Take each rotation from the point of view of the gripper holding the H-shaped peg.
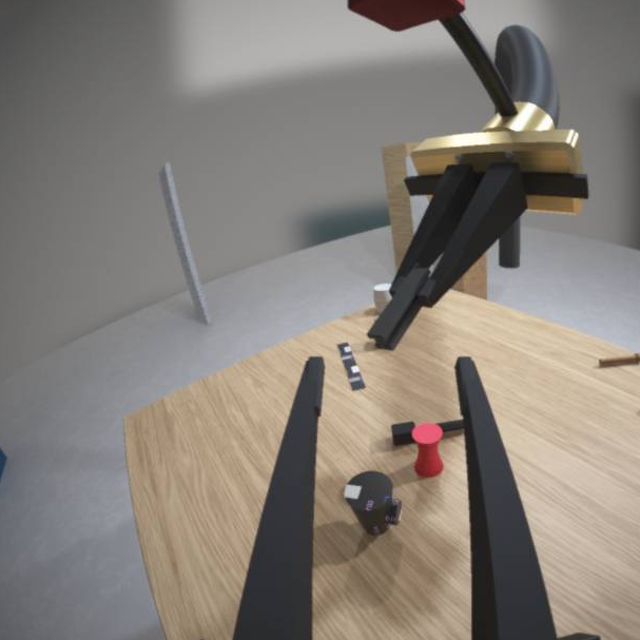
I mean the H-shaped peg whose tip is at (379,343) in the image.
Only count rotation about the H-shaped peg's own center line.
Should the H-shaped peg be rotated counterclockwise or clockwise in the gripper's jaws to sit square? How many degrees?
Counterclockwise, 10°
